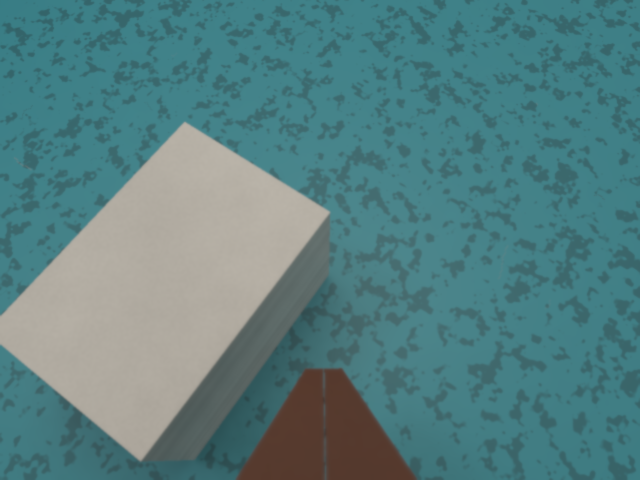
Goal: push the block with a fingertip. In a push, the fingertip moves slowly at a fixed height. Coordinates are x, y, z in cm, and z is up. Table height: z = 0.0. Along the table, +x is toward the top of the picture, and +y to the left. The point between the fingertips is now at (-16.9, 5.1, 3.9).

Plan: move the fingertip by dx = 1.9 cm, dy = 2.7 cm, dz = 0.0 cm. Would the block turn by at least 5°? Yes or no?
No

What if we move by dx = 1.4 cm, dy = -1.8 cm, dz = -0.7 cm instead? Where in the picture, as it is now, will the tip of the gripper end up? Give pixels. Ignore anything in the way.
(396, 336)

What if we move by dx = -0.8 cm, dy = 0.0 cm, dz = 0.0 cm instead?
(324, 429)

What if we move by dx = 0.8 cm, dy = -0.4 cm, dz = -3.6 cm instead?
(336, 377)

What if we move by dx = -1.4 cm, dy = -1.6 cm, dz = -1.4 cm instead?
(391, 456)

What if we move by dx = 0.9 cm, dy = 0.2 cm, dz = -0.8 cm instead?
(314, 358)

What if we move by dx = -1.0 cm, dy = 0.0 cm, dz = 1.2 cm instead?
(324, 439)

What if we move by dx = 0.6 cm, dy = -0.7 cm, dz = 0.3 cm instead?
(353, 363)

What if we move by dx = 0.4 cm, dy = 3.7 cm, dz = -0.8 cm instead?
(173, 380)
